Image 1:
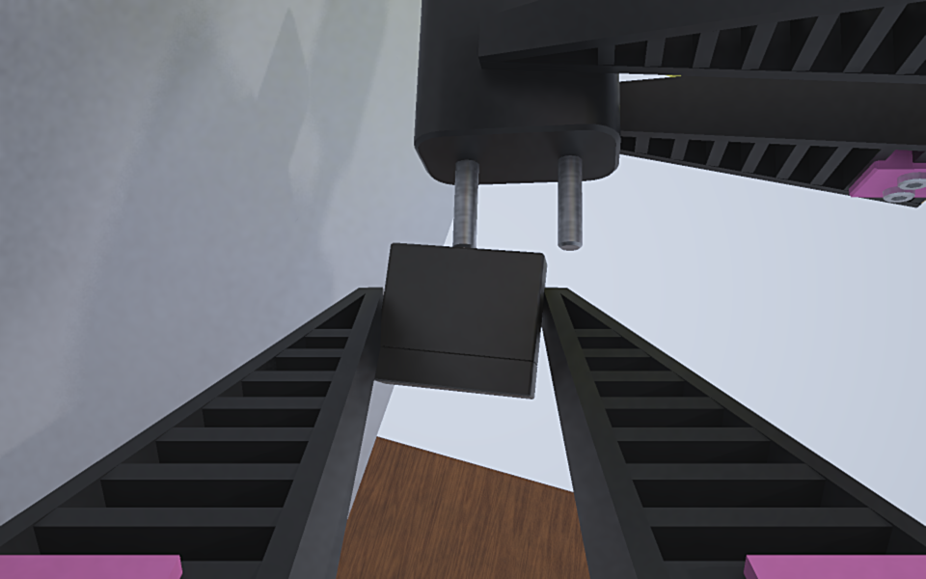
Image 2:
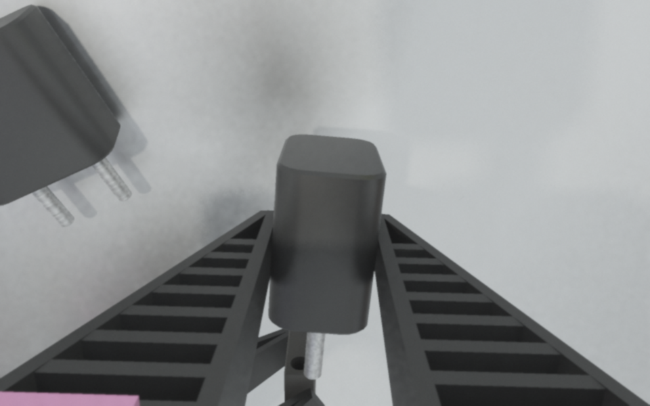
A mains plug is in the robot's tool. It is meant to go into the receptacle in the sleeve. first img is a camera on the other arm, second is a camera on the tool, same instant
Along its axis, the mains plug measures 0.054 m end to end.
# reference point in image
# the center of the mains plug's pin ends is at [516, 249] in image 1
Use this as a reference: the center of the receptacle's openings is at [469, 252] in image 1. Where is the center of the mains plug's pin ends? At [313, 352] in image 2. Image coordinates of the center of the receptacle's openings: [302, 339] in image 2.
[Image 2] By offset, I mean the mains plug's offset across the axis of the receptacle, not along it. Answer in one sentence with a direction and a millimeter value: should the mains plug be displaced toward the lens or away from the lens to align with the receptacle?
It should be displaced 7.9 mm away from the lens.

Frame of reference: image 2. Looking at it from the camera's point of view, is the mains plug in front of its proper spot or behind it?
front

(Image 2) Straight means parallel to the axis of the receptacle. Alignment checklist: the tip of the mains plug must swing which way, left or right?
right
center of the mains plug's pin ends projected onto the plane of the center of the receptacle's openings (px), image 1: [515, 260]
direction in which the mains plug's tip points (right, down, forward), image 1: [-0.03, 0.96, -0.26]
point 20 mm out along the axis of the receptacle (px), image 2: [302, 278]
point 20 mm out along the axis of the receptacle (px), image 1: [482, 145]
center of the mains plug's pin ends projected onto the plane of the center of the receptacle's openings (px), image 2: [313, 359]
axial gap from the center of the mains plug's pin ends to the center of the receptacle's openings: 2.1 mm
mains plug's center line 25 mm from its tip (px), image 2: [321, 266]
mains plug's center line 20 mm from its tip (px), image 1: [518, 146]

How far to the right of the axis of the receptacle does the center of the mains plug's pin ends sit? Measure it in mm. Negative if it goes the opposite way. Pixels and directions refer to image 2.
3.1

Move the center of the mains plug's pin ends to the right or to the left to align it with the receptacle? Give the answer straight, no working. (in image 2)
left

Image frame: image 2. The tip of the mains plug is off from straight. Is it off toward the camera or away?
toward

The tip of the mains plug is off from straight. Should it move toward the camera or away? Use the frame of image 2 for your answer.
away

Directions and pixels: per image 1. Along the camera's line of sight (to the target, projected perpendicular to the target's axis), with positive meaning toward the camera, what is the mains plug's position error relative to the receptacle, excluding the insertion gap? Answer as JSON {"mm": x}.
{"mm": -2.1}
